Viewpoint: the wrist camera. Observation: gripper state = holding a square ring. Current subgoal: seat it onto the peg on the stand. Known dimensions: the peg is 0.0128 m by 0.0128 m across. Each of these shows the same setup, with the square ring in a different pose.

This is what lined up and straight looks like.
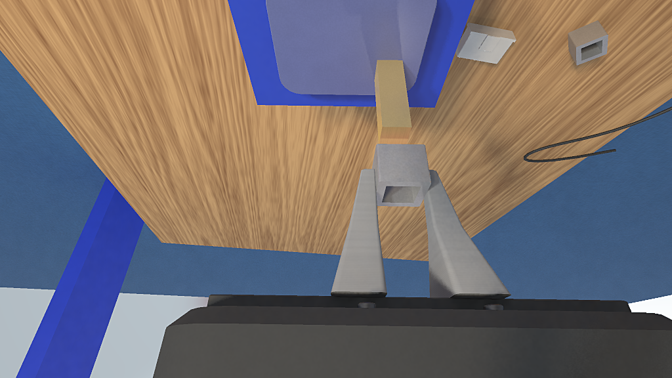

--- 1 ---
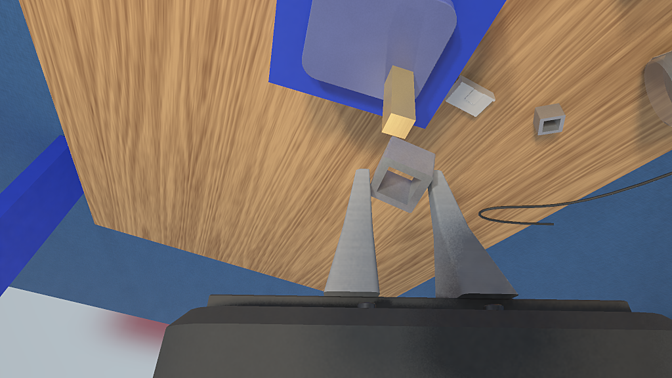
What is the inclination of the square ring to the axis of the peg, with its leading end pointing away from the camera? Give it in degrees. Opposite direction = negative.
+15
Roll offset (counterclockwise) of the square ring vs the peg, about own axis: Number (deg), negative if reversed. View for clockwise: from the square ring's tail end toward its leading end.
+1
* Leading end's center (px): (404, 163)
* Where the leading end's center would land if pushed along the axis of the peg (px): (403, 121)
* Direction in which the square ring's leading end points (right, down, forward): [0.29, -0.56, 0.77]
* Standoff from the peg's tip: 28.3 mm

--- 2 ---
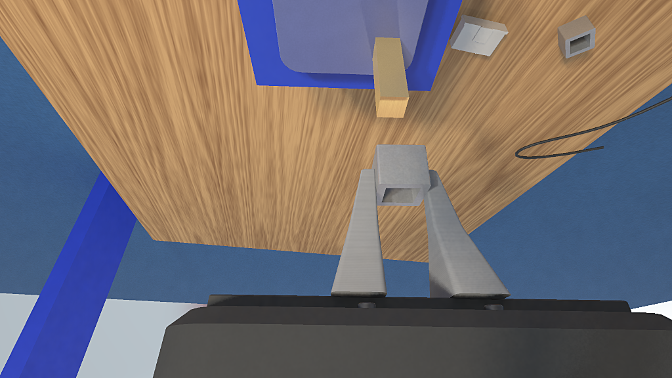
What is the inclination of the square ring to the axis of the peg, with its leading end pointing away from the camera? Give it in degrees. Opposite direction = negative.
-5
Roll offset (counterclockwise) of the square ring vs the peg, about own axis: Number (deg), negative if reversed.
+1
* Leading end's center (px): (396, 157)
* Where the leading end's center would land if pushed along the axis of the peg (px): (392, 113)
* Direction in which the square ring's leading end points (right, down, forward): [0.01, -0.89, 0.46]
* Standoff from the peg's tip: 26.1 mm

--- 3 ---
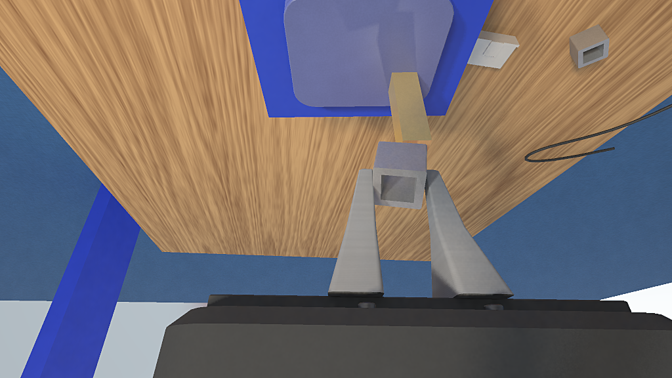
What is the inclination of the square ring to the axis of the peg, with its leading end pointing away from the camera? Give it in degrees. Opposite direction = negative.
+20
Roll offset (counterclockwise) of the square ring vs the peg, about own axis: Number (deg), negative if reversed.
+6
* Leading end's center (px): (400, 161)
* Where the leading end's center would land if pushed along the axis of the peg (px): (398, 146)
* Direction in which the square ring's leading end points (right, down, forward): [0.21, -0.66, 0.72]
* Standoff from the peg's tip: 8.0 mm

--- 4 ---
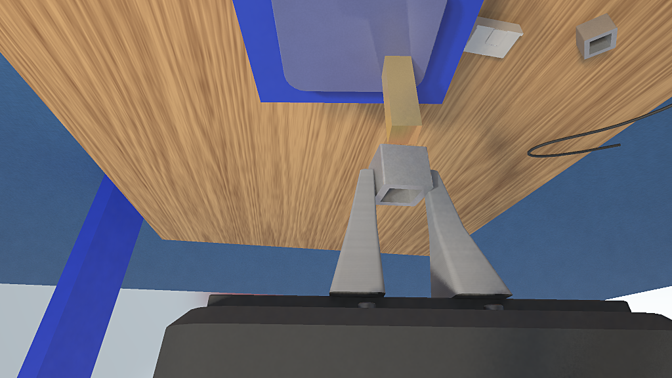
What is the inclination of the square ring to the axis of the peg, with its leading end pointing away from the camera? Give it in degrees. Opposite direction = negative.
-4
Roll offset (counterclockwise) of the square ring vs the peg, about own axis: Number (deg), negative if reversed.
-8
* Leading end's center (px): (396, 157)
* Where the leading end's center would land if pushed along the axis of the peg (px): (394, 138)
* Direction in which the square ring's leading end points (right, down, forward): [-0.02, -0.90, 0.43]
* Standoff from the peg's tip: 10.1 mm

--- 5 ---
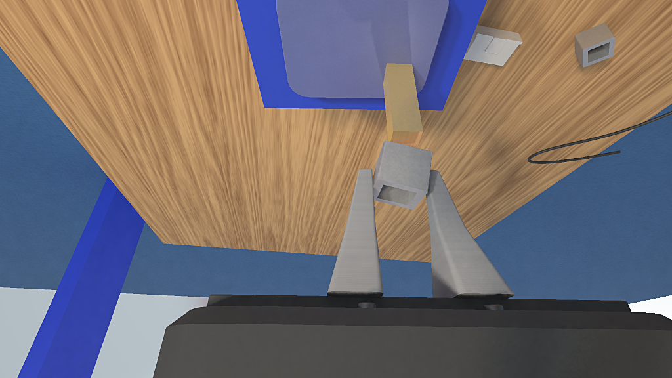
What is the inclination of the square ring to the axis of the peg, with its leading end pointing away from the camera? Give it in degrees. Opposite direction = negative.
-2
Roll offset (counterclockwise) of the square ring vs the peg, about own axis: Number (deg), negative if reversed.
-4
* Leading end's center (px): (402, 157)
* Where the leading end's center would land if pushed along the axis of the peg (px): (400, 139)
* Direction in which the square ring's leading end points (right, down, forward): [0.23, -0.88, 0.41]
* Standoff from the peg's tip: 10.1 mm

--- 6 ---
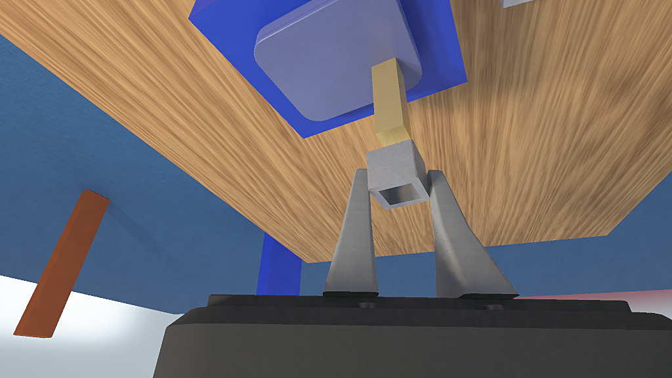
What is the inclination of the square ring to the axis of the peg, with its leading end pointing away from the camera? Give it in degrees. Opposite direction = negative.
0
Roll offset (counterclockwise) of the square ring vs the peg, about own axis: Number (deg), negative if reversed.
0
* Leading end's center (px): (396, 158)
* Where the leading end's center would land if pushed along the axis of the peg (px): (394, 138)
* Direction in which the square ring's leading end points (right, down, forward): [0.01, -0.86, 0.51]
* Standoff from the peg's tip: 11.2 mm

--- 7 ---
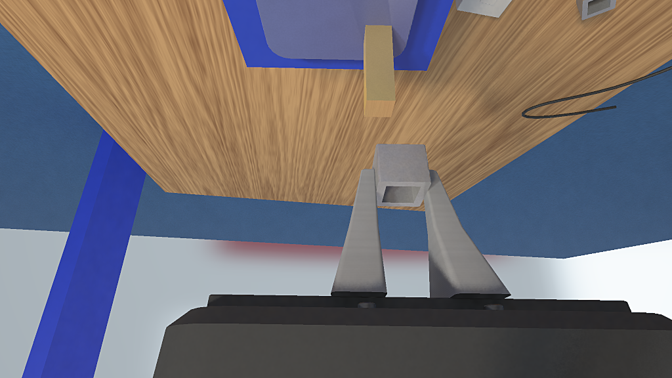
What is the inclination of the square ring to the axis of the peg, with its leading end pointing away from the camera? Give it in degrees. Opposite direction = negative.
+9
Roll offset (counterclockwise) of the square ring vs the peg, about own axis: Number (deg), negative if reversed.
0
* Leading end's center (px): (396, 158)
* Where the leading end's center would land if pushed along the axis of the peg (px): (394, 109)
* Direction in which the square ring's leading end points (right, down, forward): [0.01, -0.86, 0.51]
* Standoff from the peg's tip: 24.9 mm
